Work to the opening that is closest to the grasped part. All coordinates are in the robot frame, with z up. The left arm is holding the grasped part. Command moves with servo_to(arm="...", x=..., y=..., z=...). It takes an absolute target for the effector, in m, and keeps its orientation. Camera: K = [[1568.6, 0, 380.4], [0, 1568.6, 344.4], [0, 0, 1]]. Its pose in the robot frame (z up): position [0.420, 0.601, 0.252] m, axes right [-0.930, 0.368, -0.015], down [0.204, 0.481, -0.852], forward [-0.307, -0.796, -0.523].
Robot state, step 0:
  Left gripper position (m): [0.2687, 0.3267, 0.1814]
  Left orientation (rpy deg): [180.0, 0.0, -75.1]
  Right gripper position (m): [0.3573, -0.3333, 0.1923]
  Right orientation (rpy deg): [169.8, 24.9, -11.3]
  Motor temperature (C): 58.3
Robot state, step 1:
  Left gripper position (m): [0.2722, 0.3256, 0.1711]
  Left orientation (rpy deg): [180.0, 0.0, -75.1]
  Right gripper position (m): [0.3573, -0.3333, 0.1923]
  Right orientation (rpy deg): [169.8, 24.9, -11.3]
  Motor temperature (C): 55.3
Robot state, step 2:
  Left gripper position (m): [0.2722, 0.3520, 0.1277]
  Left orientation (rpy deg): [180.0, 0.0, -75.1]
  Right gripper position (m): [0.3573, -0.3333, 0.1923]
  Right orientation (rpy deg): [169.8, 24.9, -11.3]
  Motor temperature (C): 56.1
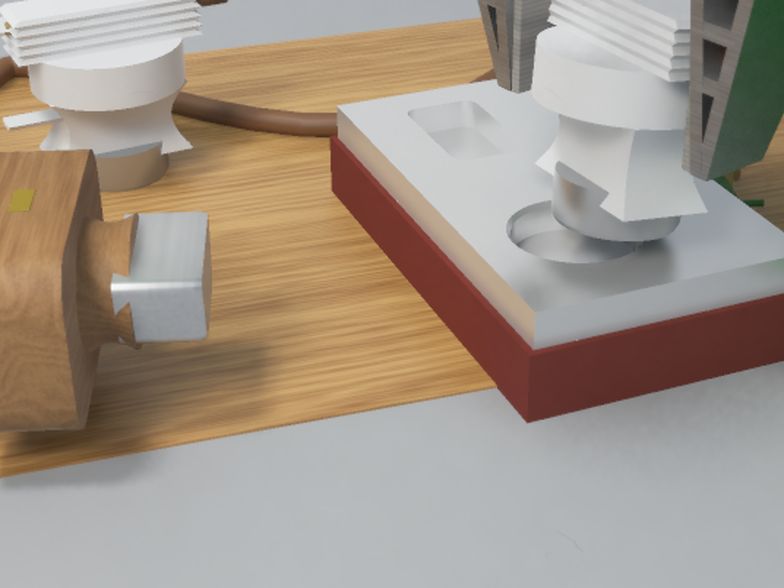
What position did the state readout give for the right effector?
[0.3573, -0.3333, 0.1923]
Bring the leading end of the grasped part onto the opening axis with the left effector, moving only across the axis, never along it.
servo_to(arm="left", x=0.2776, y=0.3460, z=0.1277)
